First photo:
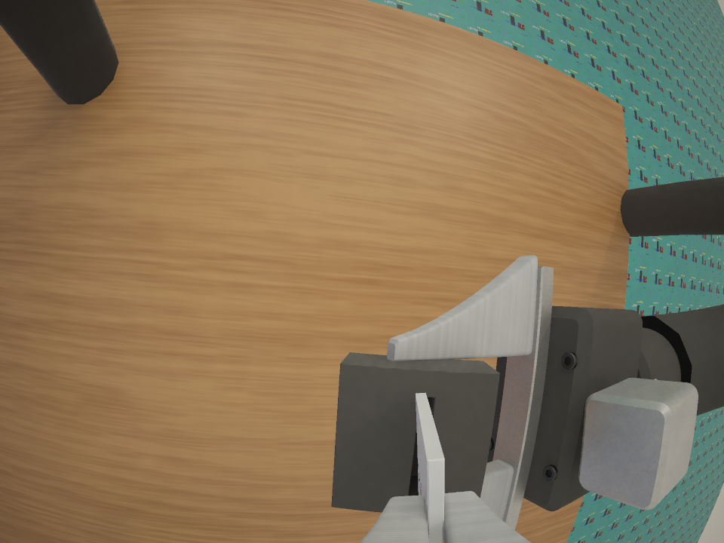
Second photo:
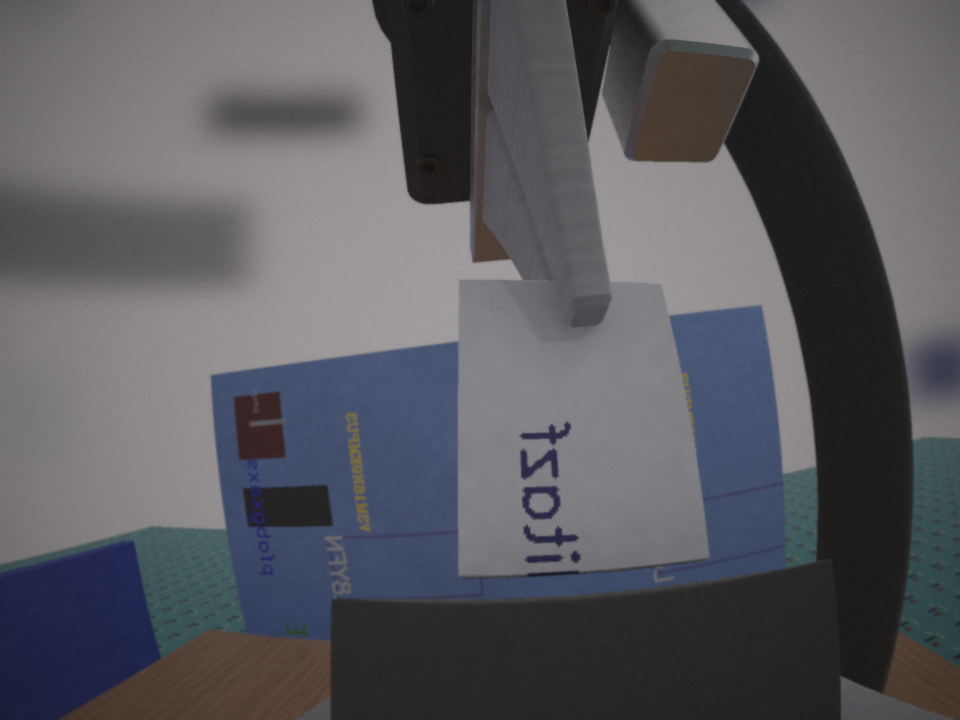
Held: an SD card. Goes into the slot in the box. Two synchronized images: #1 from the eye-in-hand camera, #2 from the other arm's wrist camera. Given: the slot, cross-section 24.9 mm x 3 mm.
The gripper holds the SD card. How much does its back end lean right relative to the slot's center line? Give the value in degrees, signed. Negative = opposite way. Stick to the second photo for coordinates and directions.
0
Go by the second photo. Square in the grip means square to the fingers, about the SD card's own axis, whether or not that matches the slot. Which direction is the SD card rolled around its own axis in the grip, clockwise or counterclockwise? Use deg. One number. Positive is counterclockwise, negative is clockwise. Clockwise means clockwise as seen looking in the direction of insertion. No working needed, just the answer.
0
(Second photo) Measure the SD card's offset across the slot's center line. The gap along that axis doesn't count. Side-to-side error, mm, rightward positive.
2.1 mm
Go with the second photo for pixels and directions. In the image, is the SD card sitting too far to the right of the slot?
Yes
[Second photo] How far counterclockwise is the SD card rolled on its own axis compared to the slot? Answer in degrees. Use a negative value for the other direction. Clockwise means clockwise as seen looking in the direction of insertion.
8
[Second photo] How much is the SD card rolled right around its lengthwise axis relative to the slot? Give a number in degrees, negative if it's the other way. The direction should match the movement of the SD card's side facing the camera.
8
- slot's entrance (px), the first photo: (421, 452)
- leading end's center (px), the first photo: (422, 447)
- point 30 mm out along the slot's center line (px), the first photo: (431, 533)
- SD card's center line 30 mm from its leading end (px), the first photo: (434, 529)
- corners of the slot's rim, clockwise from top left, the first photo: (419, 397), (434, 398), (421, 501), (407, 500)
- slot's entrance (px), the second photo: (567, 596)
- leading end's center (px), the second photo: (588, 573)
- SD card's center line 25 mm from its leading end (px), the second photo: (568, 336)
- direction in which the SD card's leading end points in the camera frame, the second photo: [0.01, 0.89, -0.46]
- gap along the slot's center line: 2.1 mm
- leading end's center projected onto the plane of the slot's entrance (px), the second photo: (590, 595)
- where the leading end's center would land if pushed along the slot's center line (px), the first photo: (421, 443)
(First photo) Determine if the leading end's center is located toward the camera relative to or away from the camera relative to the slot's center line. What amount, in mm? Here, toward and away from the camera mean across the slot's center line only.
toward, 2.0 mm
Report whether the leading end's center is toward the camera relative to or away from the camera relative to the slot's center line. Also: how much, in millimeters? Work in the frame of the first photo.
toward, 2.0 mm
